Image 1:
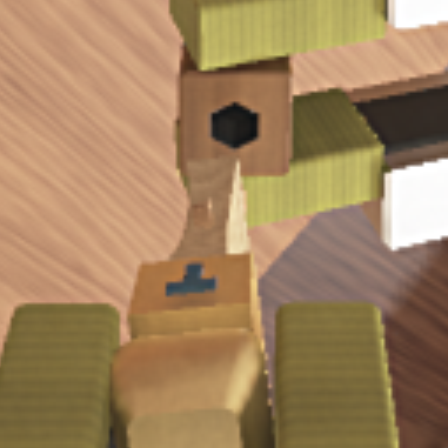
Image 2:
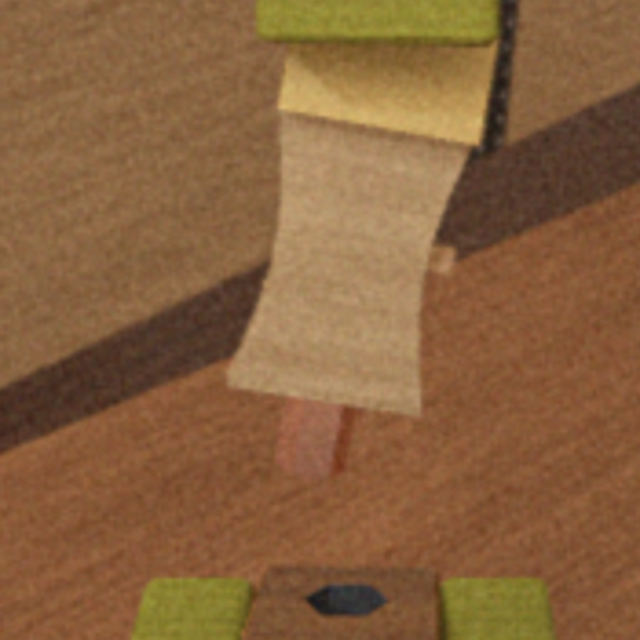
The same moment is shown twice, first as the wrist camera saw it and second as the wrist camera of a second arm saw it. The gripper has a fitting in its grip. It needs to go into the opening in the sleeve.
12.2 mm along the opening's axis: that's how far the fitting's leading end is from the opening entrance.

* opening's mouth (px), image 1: (234, 126)
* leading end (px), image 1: (223, 198)
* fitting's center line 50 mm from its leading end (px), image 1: (193, 430)
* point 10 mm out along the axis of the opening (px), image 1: (233, 165)
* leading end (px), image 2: (309, 468)
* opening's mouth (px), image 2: (346, 599)
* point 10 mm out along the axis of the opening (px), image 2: (348, 496)
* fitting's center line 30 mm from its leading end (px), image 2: (367, 160)
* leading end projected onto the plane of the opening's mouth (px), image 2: (307, 593)
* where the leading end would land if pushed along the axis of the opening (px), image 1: (226, 148)

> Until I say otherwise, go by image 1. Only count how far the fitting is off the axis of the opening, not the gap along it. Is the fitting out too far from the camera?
Yes

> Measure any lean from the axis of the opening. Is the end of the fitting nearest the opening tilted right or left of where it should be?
right

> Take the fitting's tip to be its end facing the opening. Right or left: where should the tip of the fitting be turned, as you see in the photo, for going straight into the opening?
left

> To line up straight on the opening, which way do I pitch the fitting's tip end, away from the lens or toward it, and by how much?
Toward the lens, 10°

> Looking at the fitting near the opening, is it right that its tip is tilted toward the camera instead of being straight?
No
